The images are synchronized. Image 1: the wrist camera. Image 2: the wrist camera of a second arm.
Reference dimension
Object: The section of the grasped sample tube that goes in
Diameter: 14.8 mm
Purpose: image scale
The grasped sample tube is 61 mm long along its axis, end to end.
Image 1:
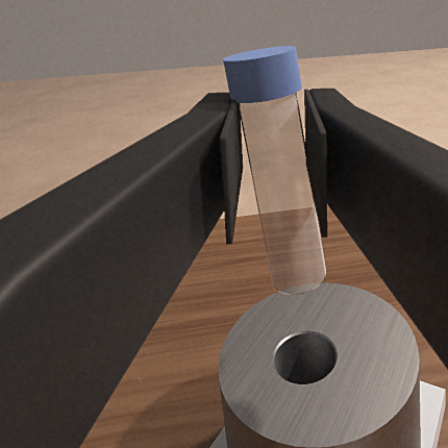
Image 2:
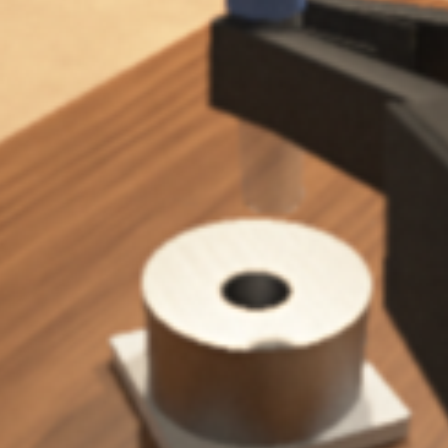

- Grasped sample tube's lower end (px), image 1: (299,278)
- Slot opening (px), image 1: (304,355)
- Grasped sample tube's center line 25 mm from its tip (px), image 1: (284,192)
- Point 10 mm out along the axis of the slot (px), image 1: (302,325)
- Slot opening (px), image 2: (255,290)
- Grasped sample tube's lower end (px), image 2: (273,198)
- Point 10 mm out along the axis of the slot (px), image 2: (256,257)
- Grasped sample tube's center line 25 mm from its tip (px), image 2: (269,108)
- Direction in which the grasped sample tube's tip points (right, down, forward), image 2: [0.05, 0.88, 0.47]
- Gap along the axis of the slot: 28 mm
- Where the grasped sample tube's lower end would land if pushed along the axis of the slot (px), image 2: (270,296)
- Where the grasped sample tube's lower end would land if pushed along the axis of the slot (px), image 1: (306,369)
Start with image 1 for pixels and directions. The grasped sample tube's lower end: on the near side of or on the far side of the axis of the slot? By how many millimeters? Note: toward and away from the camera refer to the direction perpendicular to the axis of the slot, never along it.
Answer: 5 mm to the near side
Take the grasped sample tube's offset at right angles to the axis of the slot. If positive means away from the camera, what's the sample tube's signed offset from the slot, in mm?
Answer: -5 mm
